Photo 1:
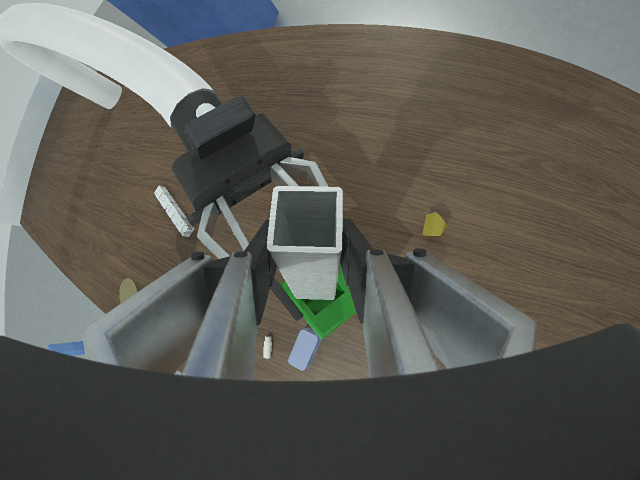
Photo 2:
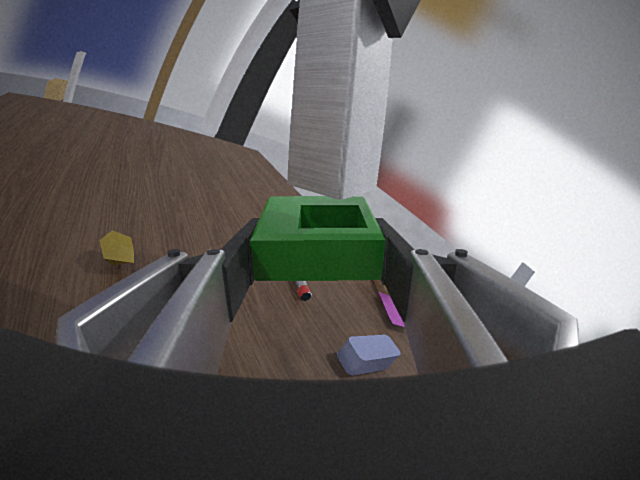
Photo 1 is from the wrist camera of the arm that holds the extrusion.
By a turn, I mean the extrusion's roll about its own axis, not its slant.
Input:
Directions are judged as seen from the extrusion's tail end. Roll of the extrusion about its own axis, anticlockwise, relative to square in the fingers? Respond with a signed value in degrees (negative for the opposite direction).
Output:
-3.7

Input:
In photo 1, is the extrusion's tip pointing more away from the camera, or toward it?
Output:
away

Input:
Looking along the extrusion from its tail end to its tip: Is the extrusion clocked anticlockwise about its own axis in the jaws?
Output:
no
